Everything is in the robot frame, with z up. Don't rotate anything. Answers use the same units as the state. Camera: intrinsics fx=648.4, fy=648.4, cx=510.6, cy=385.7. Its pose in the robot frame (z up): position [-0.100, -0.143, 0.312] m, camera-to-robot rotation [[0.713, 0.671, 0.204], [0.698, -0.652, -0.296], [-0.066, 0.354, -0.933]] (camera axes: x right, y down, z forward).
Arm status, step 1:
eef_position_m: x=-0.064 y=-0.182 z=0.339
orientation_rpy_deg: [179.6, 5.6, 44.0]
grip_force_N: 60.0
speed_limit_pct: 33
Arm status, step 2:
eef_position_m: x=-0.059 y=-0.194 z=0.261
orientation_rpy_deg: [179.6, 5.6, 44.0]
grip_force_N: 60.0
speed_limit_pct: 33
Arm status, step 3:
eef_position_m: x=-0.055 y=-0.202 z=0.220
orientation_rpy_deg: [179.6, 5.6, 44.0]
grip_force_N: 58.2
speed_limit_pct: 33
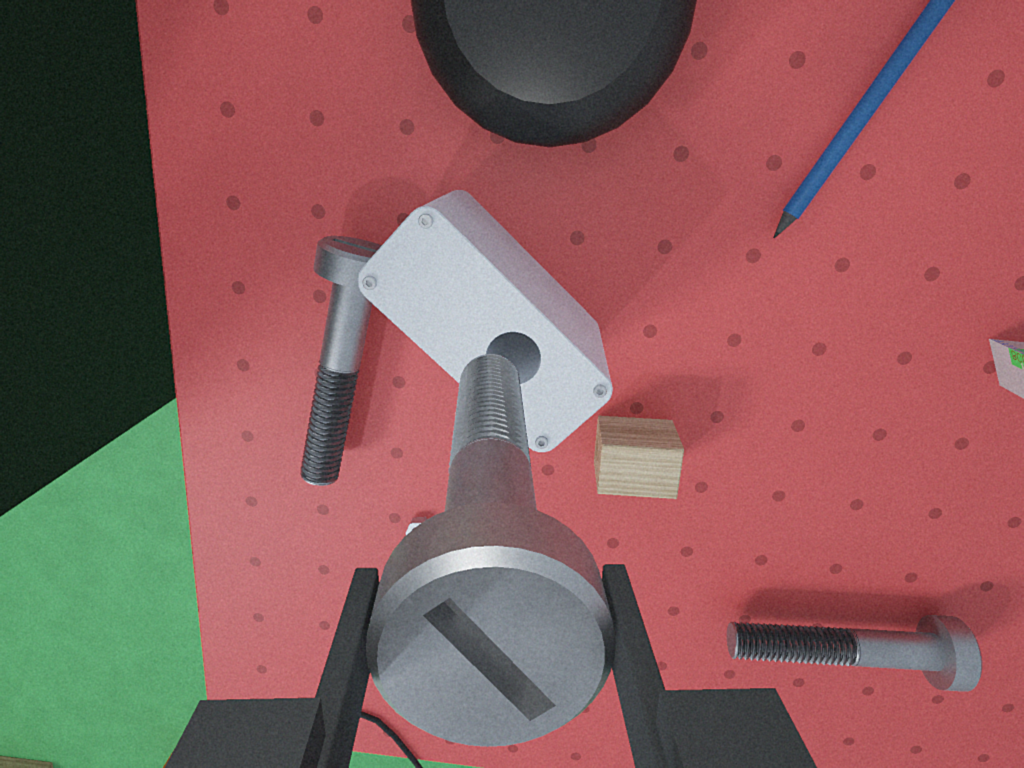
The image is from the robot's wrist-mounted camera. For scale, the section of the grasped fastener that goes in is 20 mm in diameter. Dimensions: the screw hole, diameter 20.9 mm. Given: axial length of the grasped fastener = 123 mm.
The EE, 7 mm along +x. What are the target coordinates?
x=-0.048 y=-0.202 z=0.220
